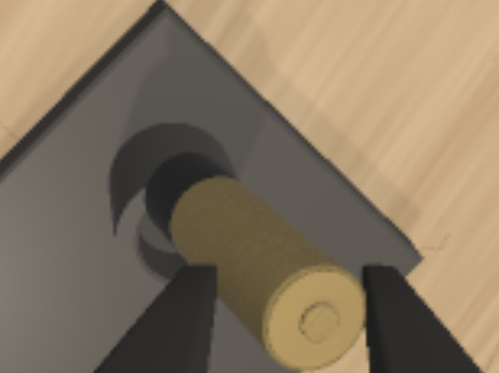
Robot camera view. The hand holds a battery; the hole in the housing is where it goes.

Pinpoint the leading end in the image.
(186, 194)

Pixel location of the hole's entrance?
(187, 240)

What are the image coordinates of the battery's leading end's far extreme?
(196, 232)

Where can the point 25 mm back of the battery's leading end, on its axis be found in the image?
(242, 248)

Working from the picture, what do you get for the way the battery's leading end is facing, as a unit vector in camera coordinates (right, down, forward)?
[-0.39, -0.32, 0.86]

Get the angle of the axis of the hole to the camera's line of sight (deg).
24.6

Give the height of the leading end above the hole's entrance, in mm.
4

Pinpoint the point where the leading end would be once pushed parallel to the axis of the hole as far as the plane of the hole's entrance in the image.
(183, 184)

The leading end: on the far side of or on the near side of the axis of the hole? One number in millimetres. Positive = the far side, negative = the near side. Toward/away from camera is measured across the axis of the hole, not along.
-10

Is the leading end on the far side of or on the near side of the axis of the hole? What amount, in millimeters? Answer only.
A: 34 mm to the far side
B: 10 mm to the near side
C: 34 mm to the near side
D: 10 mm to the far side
B

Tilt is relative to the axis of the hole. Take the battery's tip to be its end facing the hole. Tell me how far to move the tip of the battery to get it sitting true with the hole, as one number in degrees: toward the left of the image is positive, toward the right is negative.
-12.7°
